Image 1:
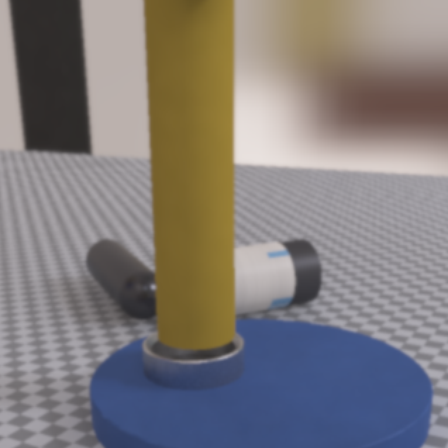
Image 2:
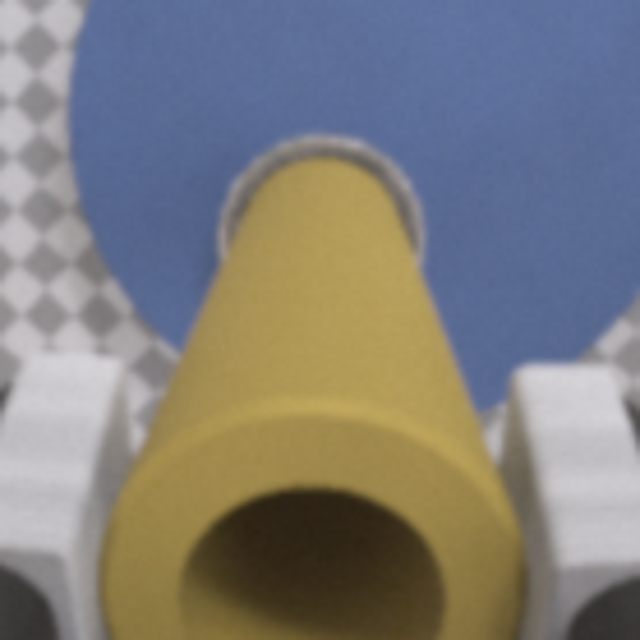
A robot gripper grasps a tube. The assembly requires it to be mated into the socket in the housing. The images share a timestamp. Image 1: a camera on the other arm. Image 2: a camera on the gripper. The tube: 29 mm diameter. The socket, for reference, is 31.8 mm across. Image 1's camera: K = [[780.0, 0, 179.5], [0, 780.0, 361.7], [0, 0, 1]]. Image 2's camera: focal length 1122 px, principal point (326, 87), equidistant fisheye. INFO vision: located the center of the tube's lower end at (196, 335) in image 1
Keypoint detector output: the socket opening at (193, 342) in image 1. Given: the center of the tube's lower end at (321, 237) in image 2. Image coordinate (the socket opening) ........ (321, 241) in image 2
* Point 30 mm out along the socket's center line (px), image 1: (191, 264)
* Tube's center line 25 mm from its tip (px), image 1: (194, 270)
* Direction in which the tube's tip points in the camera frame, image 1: [0.03, 0.92, 0.39]
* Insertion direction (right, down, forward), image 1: [0.03, 0.92, 0.39]
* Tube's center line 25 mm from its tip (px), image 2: (320, 265)
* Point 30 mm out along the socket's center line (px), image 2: (319, 276)
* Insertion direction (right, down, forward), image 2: [0.01, -0.05, 1.00]
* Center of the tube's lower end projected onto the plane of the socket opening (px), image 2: (321, 234)
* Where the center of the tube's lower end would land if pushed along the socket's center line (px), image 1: (196, 341)
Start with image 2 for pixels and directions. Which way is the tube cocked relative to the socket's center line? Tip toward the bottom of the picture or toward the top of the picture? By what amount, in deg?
0°
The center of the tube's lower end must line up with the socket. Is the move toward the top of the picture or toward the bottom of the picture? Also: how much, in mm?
Down, 1.3 mm
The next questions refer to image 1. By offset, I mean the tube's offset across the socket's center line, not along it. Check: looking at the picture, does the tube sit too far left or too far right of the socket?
Too far right
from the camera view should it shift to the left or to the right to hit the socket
to the left
